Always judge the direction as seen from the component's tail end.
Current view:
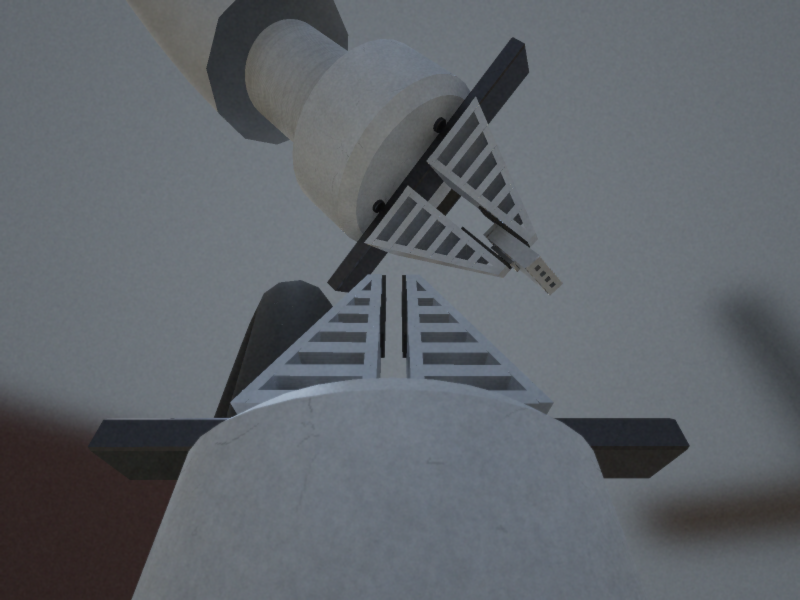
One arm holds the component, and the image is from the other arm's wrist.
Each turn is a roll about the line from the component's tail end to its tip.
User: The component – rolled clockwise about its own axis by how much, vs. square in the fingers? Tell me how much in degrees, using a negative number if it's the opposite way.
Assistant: -5
